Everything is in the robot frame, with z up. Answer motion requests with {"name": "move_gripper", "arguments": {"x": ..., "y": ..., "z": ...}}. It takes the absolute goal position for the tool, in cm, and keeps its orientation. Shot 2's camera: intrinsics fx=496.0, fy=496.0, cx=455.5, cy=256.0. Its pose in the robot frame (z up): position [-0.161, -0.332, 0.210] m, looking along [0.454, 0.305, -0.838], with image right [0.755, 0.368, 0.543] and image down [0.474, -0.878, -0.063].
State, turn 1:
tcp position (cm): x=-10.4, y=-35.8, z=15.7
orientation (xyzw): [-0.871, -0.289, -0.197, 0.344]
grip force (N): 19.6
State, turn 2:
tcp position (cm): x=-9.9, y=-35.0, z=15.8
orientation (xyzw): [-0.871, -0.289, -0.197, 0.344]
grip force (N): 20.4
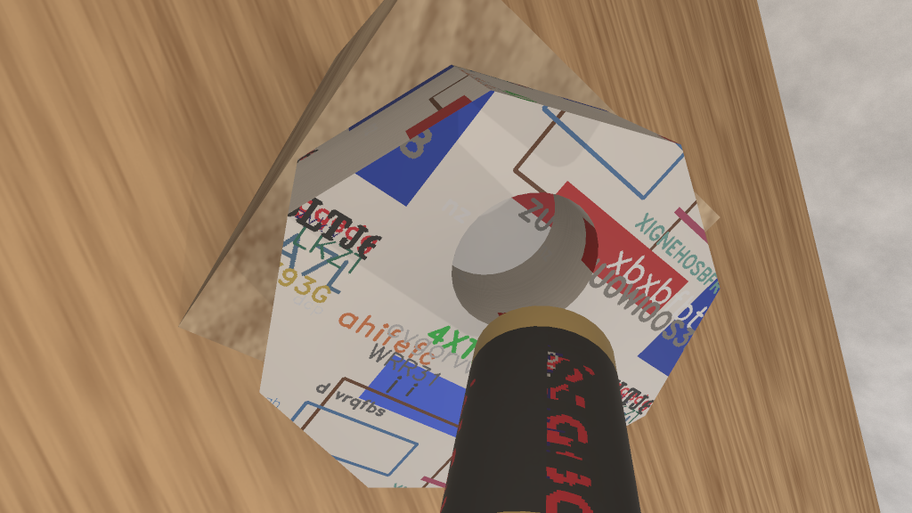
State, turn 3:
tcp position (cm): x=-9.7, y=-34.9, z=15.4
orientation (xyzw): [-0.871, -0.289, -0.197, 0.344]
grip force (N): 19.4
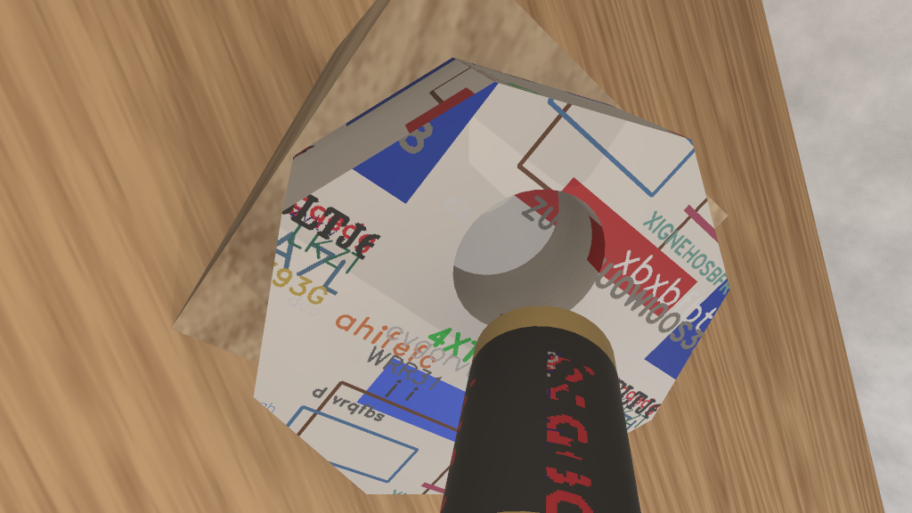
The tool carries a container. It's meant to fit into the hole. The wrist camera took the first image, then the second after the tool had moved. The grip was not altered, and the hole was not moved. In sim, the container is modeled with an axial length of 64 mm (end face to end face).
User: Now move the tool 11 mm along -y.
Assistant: {"name": "move_gripper", "arguments": {"x": -9.7, "y": -36.0, "z": 15.4}}

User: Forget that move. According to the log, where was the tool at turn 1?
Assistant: x=-10.4, y=-35.8, z=15.7
